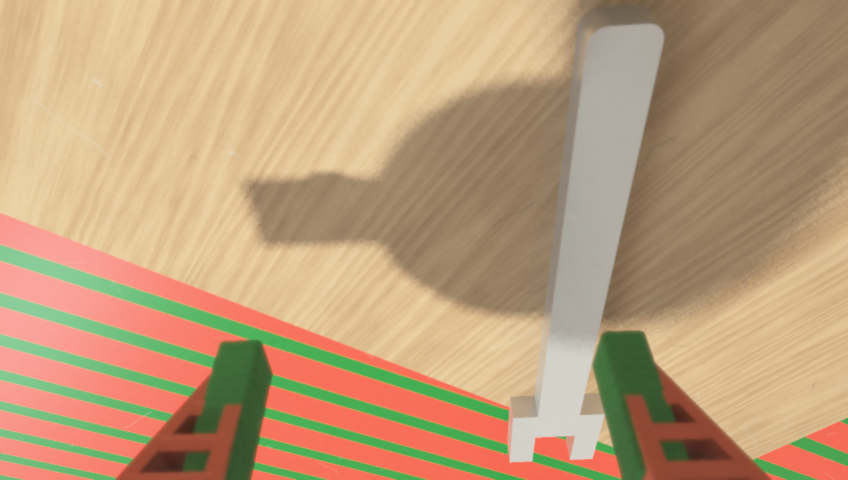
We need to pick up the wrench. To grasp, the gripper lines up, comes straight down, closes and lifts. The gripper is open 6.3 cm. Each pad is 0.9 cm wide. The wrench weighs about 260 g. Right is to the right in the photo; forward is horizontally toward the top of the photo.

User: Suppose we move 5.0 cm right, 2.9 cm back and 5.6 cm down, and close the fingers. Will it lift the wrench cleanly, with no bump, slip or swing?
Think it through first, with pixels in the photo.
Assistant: Open fingertips: [488, 255] and [703, 249]
Their height above the table: 0.4 cm
Way in: clear.
The fingers overlap it by 0.5 cm from their tips.
Width at the pads: 1.5 cm
Once gripped, the pads press on it head-on.
Weight: about 260 g
Center of mass: [570, 325], 3.4 cm horizontally from the middle of where it's gripped
The pads can hold that.
Answer: Yes.

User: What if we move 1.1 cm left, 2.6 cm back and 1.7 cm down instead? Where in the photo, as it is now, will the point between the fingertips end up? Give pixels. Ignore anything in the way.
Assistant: [385, 357]

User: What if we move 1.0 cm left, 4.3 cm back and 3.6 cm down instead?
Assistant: [391, 337]
